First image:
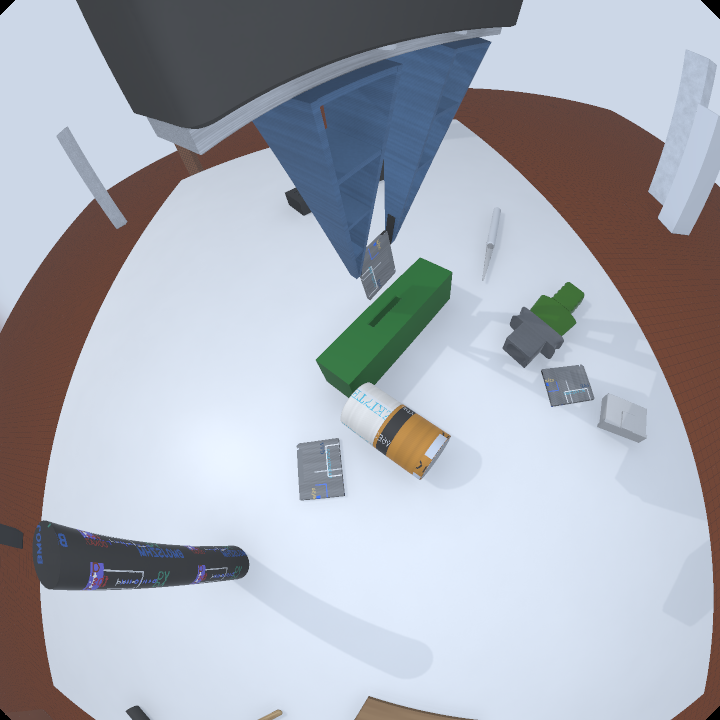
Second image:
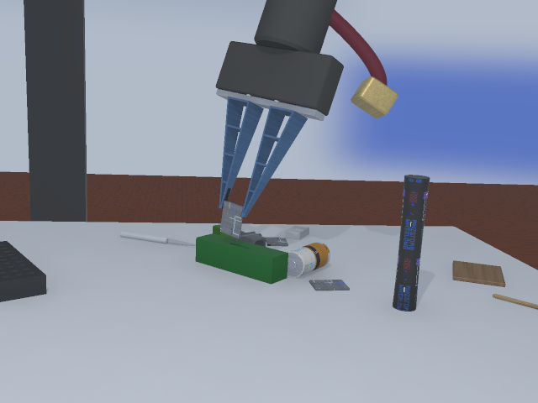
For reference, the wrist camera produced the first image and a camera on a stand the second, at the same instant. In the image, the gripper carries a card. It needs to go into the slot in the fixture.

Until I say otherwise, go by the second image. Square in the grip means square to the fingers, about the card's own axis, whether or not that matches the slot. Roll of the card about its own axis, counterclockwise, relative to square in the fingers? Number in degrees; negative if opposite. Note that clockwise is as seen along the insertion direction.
0
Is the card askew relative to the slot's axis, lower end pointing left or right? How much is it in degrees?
5° left
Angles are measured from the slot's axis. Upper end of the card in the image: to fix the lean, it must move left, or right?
left
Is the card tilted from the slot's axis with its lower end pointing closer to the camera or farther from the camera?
farther
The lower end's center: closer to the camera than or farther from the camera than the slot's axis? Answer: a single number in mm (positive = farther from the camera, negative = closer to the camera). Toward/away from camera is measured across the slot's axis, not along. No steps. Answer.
0
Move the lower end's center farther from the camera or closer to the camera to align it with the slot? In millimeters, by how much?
0 mm
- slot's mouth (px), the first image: (385,310)
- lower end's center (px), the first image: (382,285)
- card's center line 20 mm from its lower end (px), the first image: (375,261)
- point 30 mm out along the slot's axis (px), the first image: (379,271)
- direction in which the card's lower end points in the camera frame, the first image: [0.23, 0.42, 0.88]
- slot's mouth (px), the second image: (239,245)
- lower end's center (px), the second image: (229,235)
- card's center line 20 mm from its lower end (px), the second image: (232,215)
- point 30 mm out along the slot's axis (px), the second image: (240,215)
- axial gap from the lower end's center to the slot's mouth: 10 mm
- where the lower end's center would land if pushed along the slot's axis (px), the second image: (229,245)
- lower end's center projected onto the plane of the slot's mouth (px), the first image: (383,297)
